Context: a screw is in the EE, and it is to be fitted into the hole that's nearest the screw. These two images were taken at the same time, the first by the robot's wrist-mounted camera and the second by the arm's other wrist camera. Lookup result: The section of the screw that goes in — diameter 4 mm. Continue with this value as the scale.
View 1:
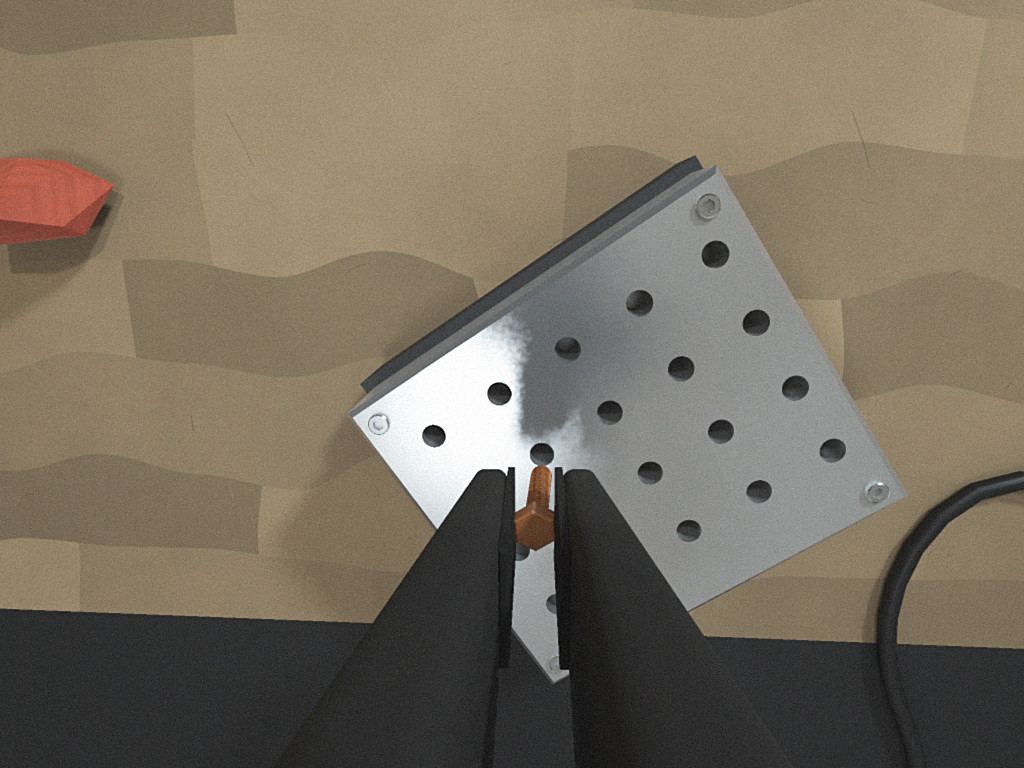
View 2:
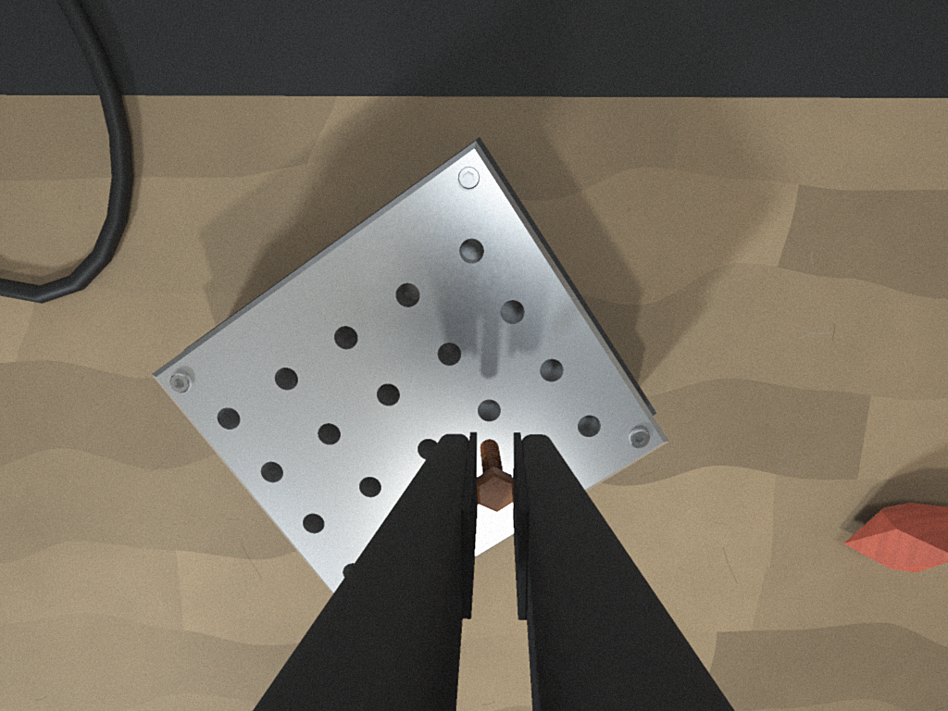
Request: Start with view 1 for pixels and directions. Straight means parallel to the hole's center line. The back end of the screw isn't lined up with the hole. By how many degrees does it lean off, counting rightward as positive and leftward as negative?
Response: -2°
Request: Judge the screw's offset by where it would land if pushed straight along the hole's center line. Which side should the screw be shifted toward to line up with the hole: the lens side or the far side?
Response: the far side
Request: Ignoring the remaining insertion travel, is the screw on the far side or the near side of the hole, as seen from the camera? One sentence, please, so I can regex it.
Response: It is on the near side.
